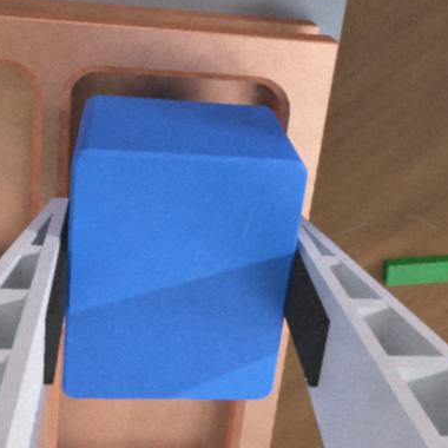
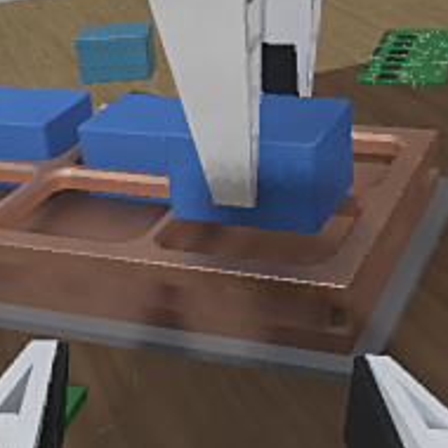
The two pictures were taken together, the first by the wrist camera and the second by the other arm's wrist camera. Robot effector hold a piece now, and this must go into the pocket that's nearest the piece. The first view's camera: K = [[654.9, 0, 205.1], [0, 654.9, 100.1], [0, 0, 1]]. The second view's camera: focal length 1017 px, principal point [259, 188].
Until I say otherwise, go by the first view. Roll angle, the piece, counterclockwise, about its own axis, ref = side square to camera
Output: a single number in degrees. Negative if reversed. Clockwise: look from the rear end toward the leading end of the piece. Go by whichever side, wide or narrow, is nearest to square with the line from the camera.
-11
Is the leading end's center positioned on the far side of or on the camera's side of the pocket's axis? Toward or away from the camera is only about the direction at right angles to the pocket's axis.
Camera's side
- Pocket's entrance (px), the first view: [168, 198]
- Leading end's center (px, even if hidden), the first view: [171, 208]
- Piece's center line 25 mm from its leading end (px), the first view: [178, 271]
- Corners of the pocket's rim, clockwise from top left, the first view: [69, 72], [285, 86], [252, 306], [60, 302]
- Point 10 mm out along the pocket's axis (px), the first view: [171, 219]
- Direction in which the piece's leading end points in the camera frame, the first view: [-0.10, -0.32, 0.94]
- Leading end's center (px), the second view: [264, 200]
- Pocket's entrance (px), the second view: [261, 220]
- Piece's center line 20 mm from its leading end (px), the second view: [260, 144]
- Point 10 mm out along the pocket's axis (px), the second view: [259, 193]
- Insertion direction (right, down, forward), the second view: [0.08, 0.90, 0.42]
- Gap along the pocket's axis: 8.0 mm
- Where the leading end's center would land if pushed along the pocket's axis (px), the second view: [266, 221]
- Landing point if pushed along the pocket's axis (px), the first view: [169, 191]
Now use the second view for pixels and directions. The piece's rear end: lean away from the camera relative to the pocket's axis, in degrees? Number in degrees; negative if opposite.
0
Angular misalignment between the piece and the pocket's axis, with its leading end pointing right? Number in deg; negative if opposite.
0
